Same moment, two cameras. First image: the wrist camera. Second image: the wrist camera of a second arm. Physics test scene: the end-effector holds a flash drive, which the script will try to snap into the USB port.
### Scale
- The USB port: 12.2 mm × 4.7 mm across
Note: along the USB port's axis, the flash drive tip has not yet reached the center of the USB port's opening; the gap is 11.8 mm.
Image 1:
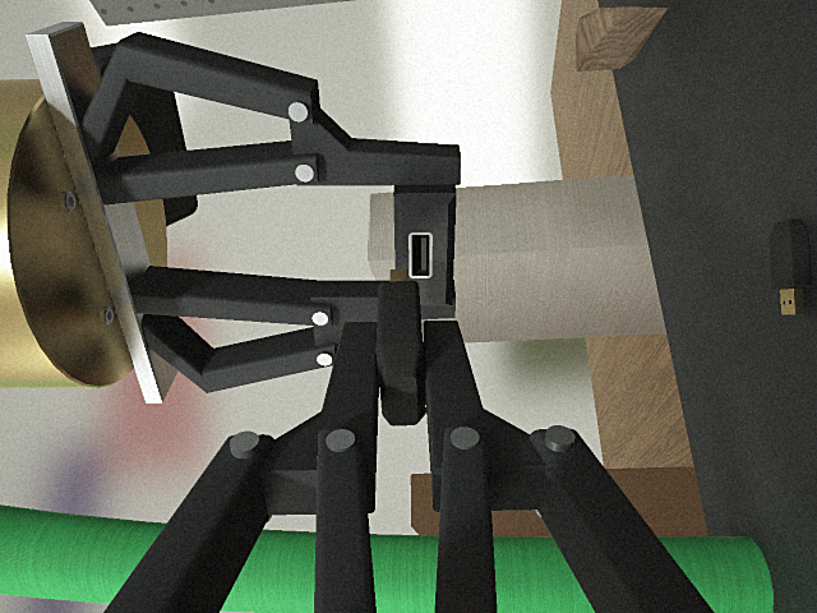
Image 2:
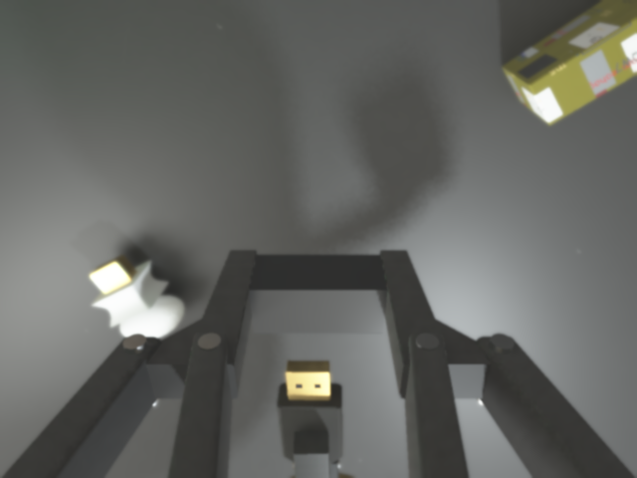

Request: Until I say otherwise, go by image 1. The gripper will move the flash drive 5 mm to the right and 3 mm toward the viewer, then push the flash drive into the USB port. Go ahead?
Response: No. Turn the flash drive 2° clockwise, as seen from its back end. Then make that move, and slide it straight in.
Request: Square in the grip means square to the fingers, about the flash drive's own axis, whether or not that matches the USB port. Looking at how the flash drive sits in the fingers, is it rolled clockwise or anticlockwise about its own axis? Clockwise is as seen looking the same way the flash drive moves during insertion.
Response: anticlockwise
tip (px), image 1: [400, 289]
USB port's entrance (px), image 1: [420, 255]
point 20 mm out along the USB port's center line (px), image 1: [421, 296]
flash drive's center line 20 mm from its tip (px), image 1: [401, 334]
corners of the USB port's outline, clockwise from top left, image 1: [411, 234], [429, 234], [429, 275], [411, 275]
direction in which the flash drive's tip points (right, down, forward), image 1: [-0.02, -0.52, 0.85]
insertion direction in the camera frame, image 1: [0.01, -0.55, 0.83]
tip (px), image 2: [307, 365]
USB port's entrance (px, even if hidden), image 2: [319, 321]
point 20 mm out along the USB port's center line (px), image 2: [319, 372]
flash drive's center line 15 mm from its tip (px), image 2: [310, 400]
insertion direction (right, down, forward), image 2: [0.00, -0.85, -0.52]
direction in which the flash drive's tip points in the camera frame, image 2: [-0.03, -0.84, -0.55]
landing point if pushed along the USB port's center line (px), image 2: [307, 334]
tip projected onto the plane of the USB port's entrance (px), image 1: [401, 266]
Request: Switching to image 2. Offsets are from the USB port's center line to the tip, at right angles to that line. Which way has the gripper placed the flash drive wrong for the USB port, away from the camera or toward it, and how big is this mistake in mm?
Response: Toward the camera, 5 mm.
